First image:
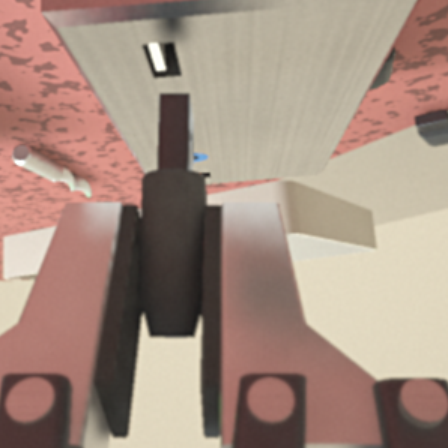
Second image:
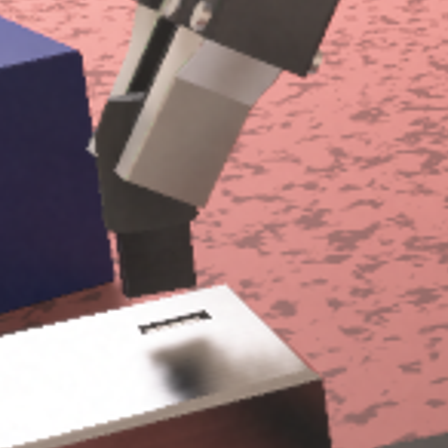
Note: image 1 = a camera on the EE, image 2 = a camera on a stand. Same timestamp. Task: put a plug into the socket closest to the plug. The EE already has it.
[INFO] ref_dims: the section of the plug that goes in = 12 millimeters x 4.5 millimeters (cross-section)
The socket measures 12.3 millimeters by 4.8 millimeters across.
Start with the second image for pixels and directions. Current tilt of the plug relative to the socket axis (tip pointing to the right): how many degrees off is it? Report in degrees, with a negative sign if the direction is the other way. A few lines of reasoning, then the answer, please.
Tip at x=159, y=290
30 mm back along its center line: x=140, y=121
If it were straight, that would be at x=135, y=125
The difference has a component of 5.5 px to the right
At about 6.11 px/mm, that's 5.5 / 6.11 = 0.9 mm
Its back end leans asin(0.9 / 30) = 2° that way, so its tip points to the left
So: -2

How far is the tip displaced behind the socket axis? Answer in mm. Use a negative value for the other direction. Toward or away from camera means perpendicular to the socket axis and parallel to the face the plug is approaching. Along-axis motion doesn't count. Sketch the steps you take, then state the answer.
The second image: tip at x=159, y=290, socket at x=174, y=322
The first image: tip at x=177, y=108, socket at x=163, y=61
Let g be the gap along the axis, d the offset away from the second image's camera, and s the offset to the right in the second image
s ≈ -1.6 mm
In the second image it looks 5.9 mm out along the axis: 0.94 g + 0.35 d = 5.9
In the first image it looks 1.7 mm across the axis (right is positive): -0.99 d + 0.12 s = 1.7
Solving: g = 7.0 mm, d = -1.9 mm
So: -1.9

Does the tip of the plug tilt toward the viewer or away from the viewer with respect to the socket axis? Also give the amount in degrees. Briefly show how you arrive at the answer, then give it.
If it were straight, the plug would be seen about 70° from end-on
It's seen about 75° from end-on
Its back end leans 75 - 70 = 5° away from the viewer, so its tip points toward the viewer
So: toward, 5°
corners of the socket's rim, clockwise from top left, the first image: x=141, y=44, x=174, y=41, x=182, y=76, x=153, y=78
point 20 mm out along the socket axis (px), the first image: x=171, y=188
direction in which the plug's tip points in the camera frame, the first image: [0.00, -0.97, 0.25]
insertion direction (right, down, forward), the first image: [-0.08, -0.98, 0.20]
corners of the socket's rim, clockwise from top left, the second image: x=135, y=326, x=204, y=309, x=212, y=318, x=142, y=335
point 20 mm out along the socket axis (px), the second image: x=158, y=214
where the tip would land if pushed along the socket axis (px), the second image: x=165, y=327
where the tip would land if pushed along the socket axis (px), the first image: x=174, y=65
